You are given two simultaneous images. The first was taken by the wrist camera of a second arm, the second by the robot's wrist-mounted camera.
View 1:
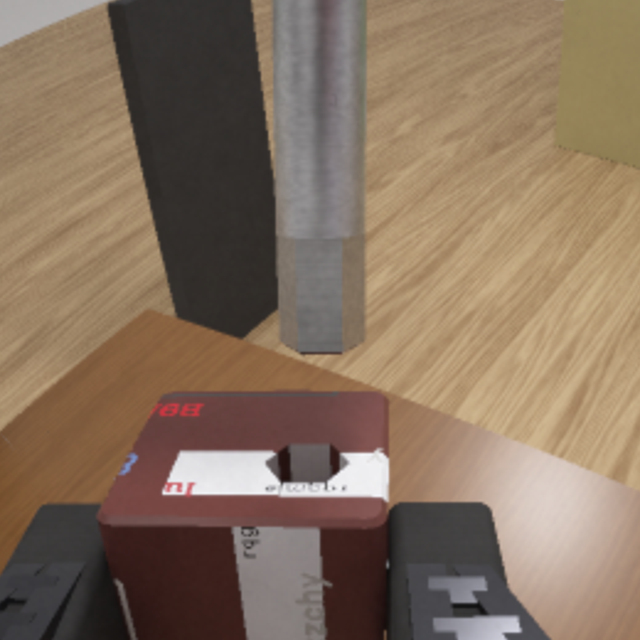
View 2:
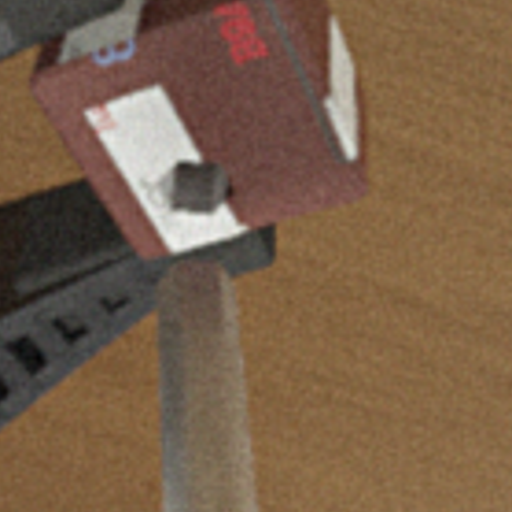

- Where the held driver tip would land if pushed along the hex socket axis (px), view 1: (326, 462)
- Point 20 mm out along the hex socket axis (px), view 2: (180, 334)
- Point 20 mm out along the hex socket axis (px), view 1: (297, 257)
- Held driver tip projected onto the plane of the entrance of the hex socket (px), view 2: (202, 200)
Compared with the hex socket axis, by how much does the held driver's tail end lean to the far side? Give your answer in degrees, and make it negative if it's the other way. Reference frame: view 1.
6
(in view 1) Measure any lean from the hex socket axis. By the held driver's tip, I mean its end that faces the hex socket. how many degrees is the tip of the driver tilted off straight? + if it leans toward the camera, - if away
+6°
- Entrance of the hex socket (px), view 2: (194, 188)
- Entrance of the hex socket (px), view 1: (306, 462)
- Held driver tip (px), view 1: (322, 345)
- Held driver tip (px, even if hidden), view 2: (195, 283)
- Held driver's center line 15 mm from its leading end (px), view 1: (320, 172)
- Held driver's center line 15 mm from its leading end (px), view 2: (202, 401)
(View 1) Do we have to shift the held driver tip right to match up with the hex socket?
No
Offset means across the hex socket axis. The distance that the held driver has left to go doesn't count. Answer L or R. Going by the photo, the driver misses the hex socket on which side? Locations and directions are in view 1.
R
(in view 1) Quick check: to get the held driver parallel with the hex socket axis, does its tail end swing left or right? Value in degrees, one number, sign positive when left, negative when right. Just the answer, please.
1
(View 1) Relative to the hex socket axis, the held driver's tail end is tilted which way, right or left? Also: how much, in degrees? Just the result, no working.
1° right
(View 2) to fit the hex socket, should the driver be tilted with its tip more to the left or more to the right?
right
